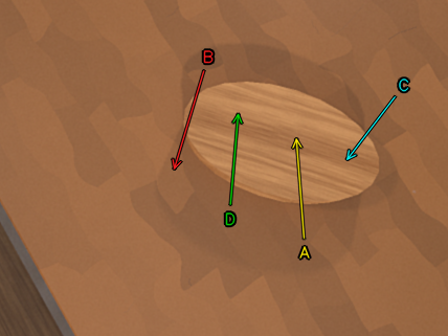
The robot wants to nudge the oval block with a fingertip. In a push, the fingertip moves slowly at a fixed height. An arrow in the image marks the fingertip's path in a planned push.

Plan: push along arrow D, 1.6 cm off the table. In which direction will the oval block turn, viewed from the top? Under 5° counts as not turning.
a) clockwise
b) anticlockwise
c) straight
a
